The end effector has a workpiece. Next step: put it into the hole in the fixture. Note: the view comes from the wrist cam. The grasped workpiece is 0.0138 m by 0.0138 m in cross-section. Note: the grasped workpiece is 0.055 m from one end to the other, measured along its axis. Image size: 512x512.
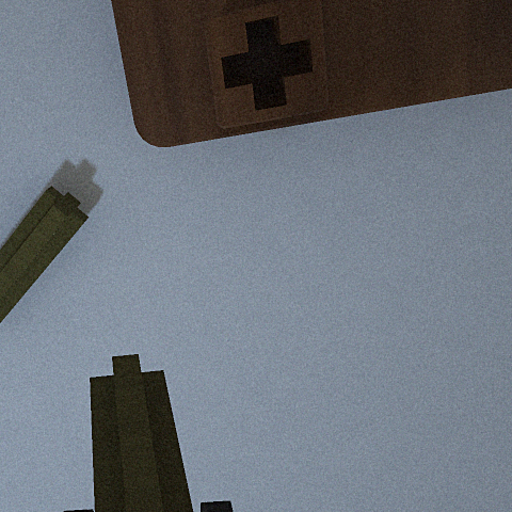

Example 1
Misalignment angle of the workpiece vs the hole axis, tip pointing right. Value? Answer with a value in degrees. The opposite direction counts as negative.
-17

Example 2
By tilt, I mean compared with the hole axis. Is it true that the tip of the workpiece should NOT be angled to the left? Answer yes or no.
yes

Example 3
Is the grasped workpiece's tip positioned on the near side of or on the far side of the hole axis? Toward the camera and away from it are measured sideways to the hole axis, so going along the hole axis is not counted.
far side

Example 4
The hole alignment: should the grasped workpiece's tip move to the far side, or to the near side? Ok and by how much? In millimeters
59 mm to the near side

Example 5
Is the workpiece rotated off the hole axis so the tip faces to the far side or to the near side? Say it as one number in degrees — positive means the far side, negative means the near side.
-6

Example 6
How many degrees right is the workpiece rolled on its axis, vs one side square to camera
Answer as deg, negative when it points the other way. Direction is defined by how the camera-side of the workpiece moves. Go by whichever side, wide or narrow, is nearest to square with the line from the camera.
2

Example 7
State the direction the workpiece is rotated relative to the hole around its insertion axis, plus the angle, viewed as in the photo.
clockwise, 8°

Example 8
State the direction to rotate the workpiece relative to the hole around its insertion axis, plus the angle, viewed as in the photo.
counterclockwise, 8°

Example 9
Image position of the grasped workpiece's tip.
(127, 383)

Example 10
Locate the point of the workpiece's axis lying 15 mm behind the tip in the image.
(135, 447)

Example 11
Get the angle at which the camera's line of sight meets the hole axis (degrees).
4

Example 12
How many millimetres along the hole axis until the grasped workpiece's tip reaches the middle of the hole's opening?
Hard to tell from nearly end-on: about 6 to 17 mm. A side view would settle it.

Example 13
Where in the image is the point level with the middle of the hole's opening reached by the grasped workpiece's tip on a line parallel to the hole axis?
(139, 347)
